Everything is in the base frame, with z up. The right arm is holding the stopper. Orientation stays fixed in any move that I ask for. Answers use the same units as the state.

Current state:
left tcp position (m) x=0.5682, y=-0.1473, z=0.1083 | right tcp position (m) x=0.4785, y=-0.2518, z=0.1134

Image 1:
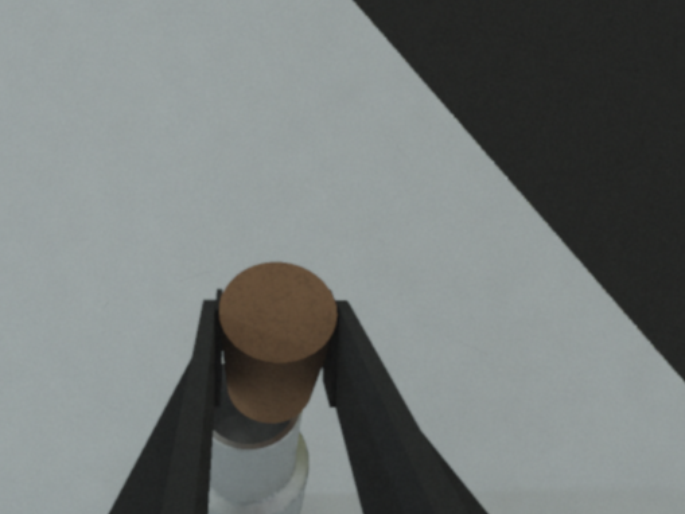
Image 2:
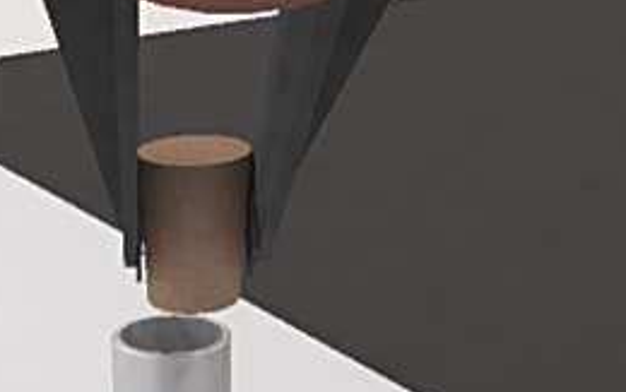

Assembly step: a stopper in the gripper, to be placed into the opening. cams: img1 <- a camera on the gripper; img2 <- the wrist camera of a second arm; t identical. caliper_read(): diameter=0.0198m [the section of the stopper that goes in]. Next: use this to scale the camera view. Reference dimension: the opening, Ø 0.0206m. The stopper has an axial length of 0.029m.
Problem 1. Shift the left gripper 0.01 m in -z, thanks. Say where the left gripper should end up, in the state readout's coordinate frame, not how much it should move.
x=0.5682, y=-0.1473, z=0.0983
